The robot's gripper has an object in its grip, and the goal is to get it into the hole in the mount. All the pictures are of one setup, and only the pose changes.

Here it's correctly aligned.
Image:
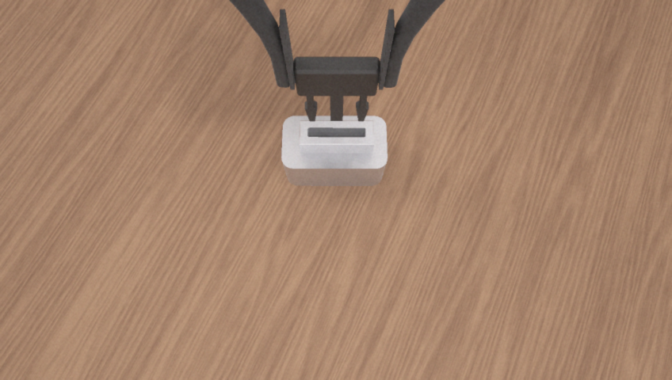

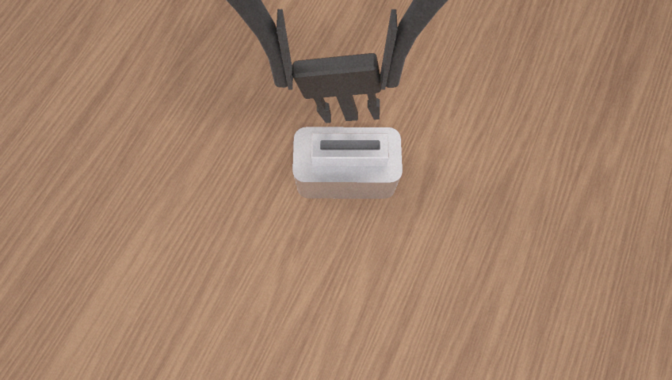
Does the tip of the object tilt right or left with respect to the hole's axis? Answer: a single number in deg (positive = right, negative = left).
11

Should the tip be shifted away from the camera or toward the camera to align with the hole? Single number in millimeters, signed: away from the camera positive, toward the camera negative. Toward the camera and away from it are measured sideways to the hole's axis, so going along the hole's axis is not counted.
-8
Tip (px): (352, 117)
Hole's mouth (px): (350, 145)
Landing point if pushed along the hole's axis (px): (351, 128)

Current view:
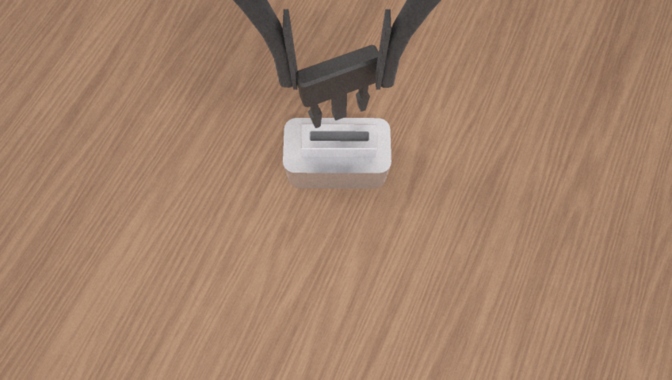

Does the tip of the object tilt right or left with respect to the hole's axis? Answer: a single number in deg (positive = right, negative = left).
1

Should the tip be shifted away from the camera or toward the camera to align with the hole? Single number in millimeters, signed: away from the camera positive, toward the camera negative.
-5
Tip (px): (339, 115)
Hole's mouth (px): (339, 136)
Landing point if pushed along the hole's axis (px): (339, 125)

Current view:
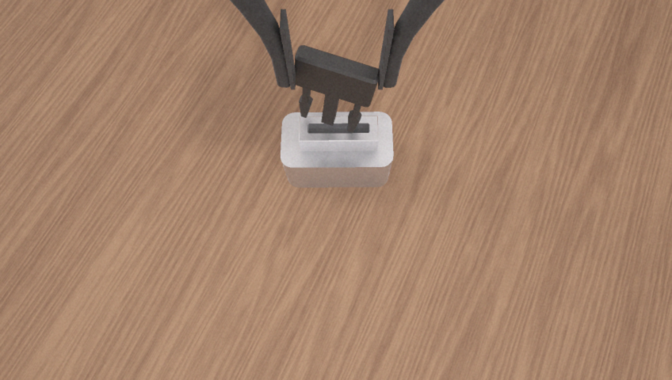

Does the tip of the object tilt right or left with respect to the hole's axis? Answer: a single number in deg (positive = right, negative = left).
-7

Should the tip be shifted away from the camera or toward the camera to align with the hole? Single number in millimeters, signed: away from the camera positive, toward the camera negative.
-2
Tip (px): (328, 120)
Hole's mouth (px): (338, 128)
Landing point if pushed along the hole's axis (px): (328, 124)

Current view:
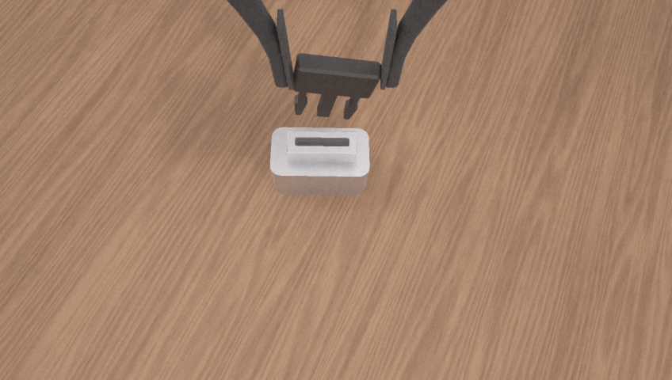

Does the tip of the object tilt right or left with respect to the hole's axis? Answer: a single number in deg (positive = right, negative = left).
-9

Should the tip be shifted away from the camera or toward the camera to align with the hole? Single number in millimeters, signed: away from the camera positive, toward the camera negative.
2
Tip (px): (322, 112)
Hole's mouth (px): (322, 141)
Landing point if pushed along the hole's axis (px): (322, 145)
